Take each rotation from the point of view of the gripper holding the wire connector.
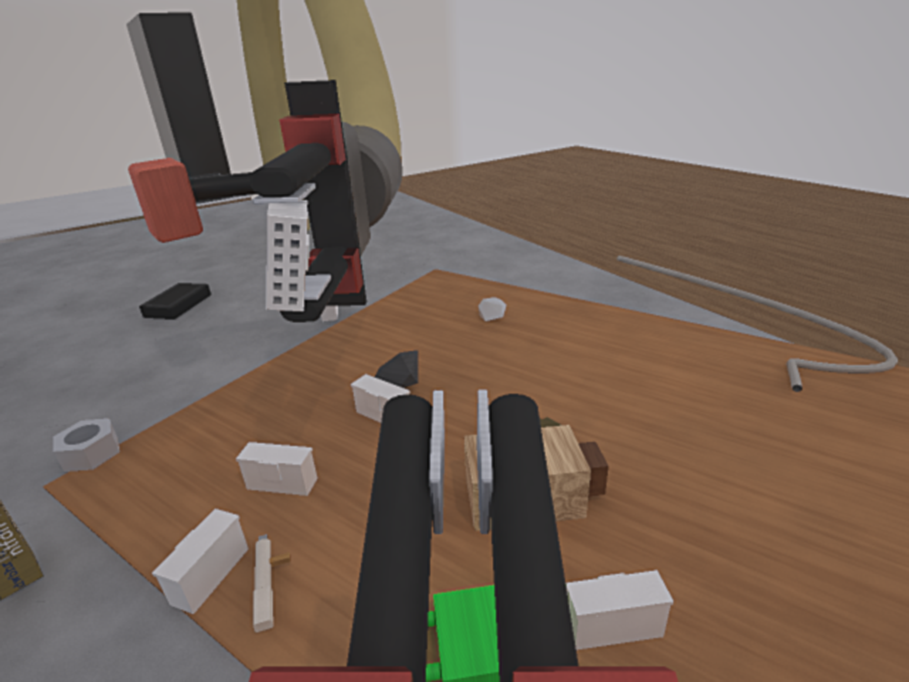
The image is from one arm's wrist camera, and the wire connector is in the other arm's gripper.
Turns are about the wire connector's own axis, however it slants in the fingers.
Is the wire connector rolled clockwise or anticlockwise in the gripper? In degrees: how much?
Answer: Anticlockwise, 13°
